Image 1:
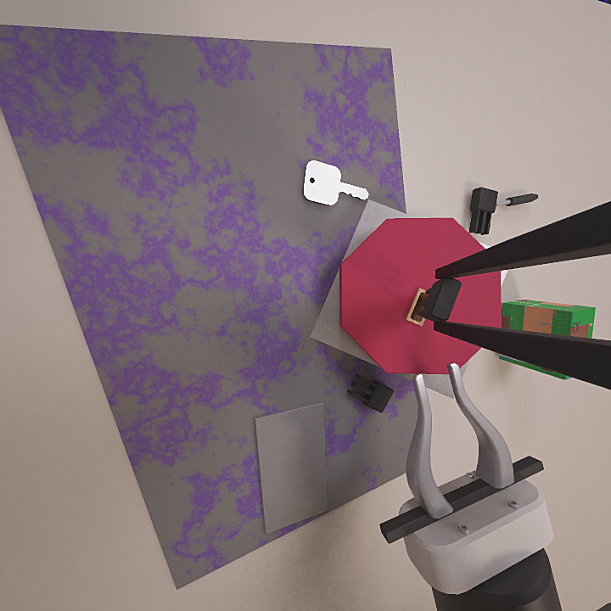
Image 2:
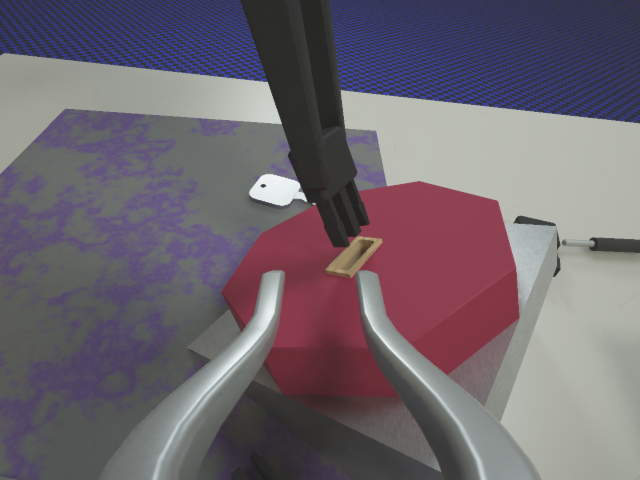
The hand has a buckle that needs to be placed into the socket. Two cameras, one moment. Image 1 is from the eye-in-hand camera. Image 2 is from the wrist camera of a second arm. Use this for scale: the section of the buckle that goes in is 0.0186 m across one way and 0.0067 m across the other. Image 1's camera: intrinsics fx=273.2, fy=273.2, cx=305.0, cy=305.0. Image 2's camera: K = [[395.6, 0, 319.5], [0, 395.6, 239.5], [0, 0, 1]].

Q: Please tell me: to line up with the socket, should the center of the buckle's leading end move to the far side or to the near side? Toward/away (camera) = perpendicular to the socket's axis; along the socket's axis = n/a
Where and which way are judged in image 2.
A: near side

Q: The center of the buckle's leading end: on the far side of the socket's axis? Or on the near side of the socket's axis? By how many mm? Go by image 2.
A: far side, 1.2 mm

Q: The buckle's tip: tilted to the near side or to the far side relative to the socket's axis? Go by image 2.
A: near side

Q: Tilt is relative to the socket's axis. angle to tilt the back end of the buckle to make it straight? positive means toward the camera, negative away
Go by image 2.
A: +4°

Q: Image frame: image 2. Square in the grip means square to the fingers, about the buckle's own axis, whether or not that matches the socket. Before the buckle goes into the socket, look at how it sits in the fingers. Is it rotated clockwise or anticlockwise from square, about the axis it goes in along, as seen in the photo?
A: It's rotated clockwise from square.
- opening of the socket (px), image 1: (420, 307)
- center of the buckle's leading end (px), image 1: (426, 304)
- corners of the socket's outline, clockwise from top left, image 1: (421, 291), (432, 295), (420, 322), (409, 318)
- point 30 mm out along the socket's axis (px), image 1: (439, 305)
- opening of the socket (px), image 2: (353, 254)
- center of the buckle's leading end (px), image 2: (352, 234)
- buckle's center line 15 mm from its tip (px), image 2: (338, 199)
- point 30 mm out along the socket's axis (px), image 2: (332, 182)
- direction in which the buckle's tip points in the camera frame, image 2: [0.37, 0.84, 0.40]
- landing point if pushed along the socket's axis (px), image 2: (356, 251)
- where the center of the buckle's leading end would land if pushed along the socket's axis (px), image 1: (422, 304)
